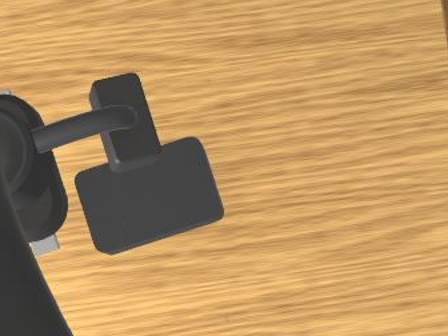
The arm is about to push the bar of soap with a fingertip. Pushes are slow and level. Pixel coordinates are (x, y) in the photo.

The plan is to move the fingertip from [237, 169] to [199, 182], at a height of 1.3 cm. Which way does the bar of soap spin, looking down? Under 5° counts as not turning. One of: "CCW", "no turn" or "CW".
no turn

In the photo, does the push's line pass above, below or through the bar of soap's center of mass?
Through it
